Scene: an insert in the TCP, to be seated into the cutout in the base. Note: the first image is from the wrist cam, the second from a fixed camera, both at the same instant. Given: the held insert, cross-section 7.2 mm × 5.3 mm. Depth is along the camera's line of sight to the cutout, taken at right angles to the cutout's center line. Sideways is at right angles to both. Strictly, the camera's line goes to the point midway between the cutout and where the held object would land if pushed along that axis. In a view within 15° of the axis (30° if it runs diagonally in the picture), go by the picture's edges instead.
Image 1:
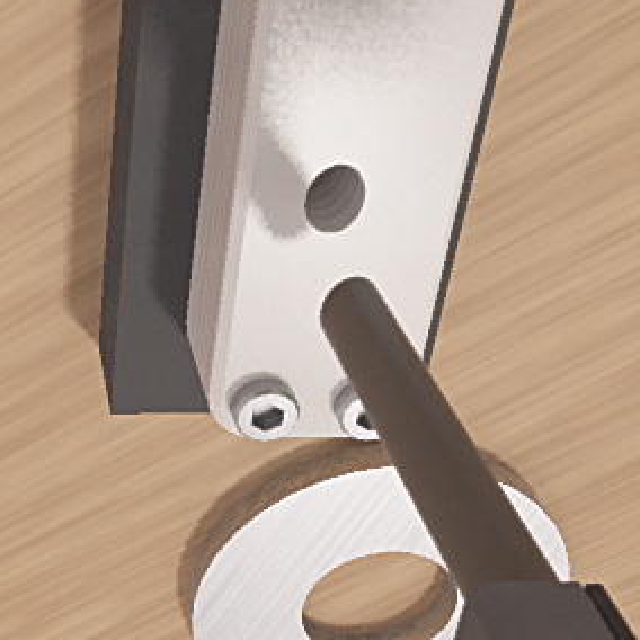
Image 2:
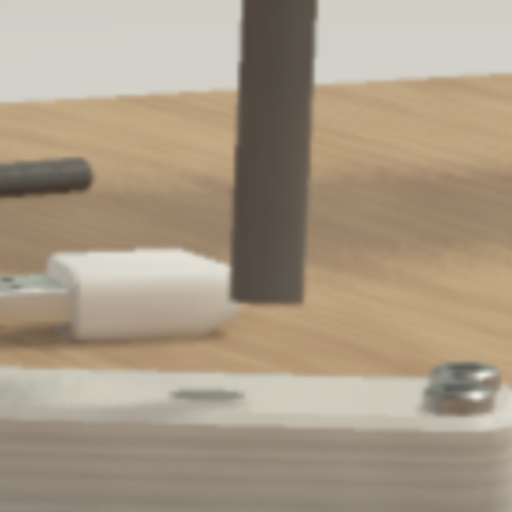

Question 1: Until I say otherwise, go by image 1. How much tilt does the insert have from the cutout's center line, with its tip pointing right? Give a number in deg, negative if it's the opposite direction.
-1

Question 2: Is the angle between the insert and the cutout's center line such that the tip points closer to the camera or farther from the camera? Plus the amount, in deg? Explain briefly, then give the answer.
If it were straight, the insert would be seen about 41° from end-on
It's seen about 44° from end-on
Its back end leans 44 - 41 = 3° farther from the camera, so its tip points closer to the camera
Answer: closer, 3°

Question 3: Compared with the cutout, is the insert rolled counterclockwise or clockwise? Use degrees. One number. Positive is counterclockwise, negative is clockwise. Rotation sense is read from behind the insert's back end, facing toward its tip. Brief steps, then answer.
Across its tip, its midline runs from (320, 310) to (378, 308)
Matched to the cutout, that would run from (320, 310) to (378, 308)
So it's rolled about 0°
Answer: 0

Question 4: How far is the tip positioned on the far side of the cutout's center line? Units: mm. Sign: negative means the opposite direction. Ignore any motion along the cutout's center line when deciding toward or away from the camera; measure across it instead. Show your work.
Image 1: tip at (349, 309), cutout at (335, 199)
Image 2: tip at (266, 301), cutout at (206, 394)
Let g be the gap along the axis, d the offset away from image 1's camera, and s the offset to the right in image 1
s ≈ -3.7 mm
In image 1 it looks 8.8 mm out along the axis: 0.58 g + 0.81 d + 0.02 s = 8.8
In image 2 it looks 8.8 mm out along the axis: 0.98 g + 0.08 d + 0.17 s = 8.8
Solving: g = 9.3 mm, d = 4.3 mm
Answer: 4.3

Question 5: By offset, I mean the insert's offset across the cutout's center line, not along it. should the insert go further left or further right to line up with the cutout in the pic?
further right
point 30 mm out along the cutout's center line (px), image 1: (473, 427)
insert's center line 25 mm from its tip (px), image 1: (485, 546)
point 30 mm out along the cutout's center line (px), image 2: (208, 80)
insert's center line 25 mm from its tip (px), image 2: (278, 37)
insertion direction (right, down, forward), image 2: [-0.03, 0.99, 0.17]
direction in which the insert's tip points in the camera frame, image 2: [-0.06, 0.99, 0.13]
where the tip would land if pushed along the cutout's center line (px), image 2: (265, 398)
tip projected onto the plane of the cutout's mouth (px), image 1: (318, 251)

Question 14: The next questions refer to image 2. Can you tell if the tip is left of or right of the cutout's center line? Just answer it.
right
